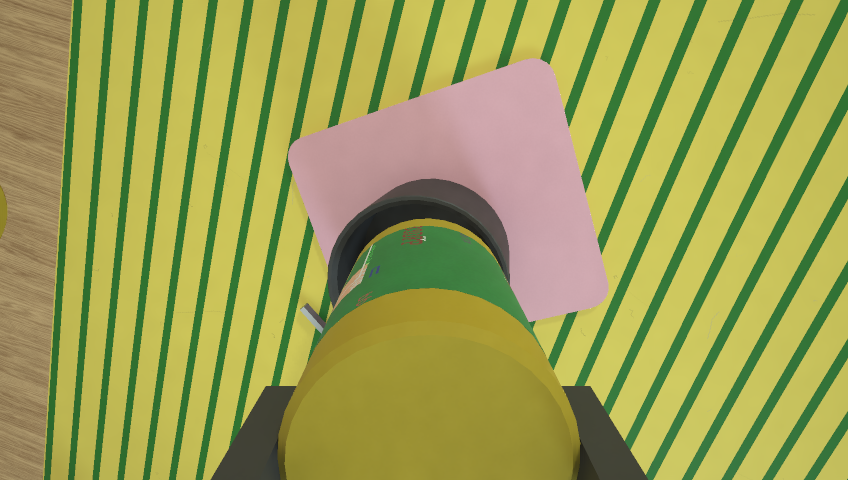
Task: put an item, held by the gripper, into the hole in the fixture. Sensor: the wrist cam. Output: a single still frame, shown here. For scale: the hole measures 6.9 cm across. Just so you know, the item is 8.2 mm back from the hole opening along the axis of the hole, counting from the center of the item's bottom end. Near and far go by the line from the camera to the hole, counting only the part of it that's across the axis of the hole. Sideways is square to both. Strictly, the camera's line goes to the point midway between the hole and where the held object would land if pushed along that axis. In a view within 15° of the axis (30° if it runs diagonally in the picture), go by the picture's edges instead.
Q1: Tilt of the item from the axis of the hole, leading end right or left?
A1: left
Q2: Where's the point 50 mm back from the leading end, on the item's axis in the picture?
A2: (427, 351)
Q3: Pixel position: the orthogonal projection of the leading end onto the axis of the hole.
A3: (412, 294)
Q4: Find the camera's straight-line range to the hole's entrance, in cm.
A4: 20.6 cm
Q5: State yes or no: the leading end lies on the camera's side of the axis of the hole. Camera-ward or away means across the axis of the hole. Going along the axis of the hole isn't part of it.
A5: yes
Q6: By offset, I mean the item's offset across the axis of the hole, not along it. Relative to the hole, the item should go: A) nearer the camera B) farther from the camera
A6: B
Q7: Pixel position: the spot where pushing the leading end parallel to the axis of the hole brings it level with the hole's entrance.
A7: (429, 286)
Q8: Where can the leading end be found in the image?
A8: (426, 293)
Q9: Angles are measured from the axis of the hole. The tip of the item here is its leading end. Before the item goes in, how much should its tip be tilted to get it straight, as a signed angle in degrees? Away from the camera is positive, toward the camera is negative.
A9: -5°
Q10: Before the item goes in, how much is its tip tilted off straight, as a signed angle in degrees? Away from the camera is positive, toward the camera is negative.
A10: +5°
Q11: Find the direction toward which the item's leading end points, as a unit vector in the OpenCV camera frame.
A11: [0.00, -0.24, 0.97]
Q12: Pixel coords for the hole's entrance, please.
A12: (416, 287)
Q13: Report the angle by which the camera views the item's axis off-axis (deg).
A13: 20°
